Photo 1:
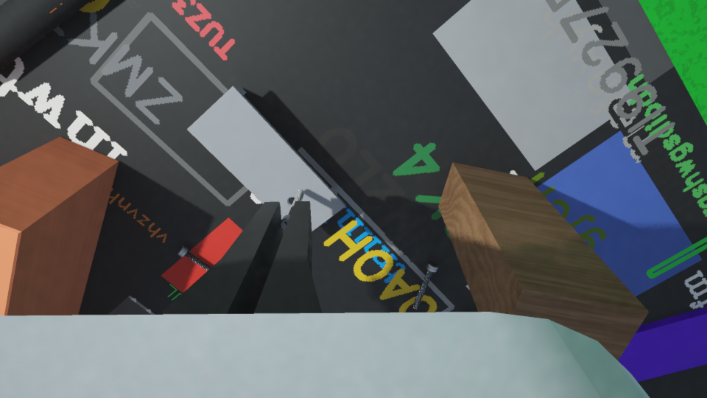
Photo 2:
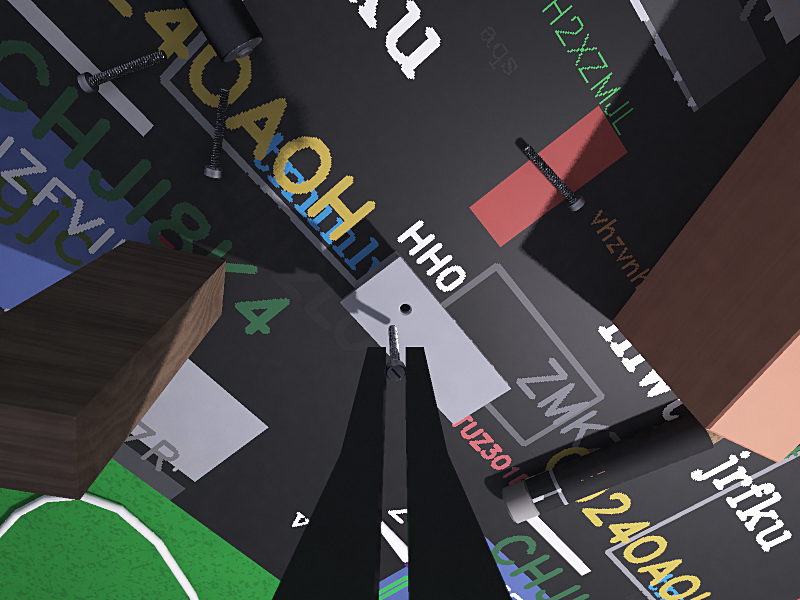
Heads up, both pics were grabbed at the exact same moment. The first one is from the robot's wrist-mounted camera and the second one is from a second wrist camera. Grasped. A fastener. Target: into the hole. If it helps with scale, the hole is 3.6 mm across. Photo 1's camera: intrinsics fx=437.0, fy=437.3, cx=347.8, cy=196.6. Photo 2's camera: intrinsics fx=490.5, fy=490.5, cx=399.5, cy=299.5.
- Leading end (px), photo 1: [300, 192]
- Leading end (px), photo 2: [392, 328]
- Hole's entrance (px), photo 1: [292, 201]
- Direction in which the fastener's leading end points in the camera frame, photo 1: [0.06, -0.43, 0.90]
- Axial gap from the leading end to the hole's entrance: 3 mm
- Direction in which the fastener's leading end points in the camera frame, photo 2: [-0.05, -0.41, 0.91]
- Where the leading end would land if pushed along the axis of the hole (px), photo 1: [301, 189]
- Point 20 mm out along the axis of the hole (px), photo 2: [405, 337]
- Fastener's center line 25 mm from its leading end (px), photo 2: [395, 368]
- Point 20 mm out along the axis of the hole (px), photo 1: [285, 225]

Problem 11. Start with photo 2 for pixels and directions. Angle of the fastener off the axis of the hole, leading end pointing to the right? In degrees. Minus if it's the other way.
-3
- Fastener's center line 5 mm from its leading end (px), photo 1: [298, 197]

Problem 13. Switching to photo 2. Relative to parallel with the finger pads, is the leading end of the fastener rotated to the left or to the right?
Left

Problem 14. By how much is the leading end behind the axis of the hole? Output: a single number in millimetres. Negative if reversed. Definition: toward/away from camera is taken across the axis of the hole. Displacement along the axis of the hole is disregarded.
6
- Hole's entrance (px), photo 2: [405, 309]
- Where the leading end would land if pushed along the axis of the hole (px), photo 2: [392, 324]
